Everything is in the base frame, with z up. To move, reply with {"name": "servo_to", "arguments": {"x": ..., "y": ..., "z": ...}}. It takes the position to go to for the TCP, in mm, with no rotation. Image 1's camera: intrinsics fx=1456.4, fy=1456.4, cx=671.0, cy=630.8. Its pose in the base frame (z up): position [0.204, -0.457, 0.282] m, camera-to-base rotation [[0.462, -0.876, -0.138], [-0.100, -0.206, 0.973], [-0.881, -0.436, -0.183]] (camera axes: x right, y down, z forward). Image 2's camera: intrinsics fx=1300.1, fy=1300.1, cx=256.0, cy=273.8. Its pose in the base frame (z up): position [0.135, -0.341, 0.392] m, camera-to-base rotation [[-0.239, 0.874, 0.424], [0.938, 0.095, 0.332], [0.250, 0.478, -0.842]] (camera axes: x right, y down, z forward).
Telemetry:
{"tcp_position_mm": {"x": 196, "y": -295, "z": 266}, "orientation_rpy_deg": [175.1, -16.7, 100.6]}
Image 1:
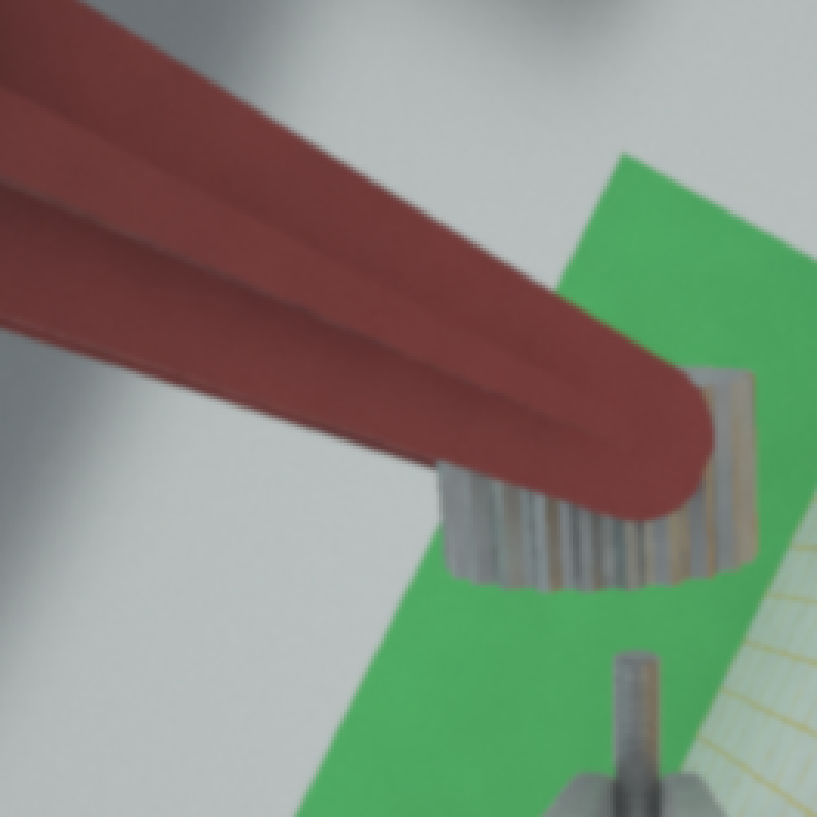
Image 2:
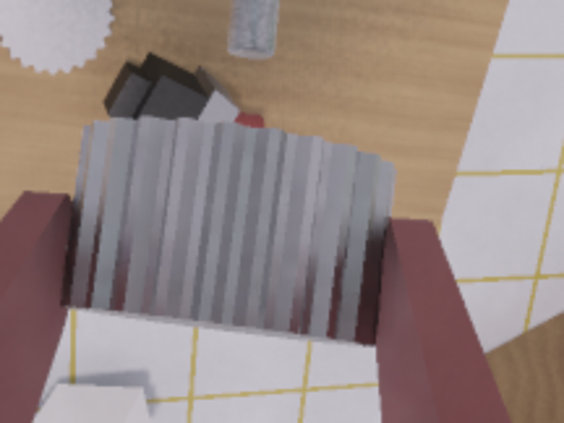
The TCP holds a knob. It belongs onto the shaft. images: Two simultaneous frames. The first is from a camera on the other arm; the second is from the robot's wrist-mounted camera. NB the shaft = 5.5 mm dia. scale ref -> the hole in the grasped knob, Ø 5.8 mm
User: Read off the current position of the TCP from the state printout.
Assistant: {"x": 196, "y": -295, "z": 266}

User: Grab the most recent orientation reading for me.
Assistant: [175.1, -16.7, 100.6]

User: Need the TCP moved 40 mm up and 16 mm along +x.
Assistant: {"name": "servo_to", "arguments": {"x": 212, "y": -295, "z": 306}}
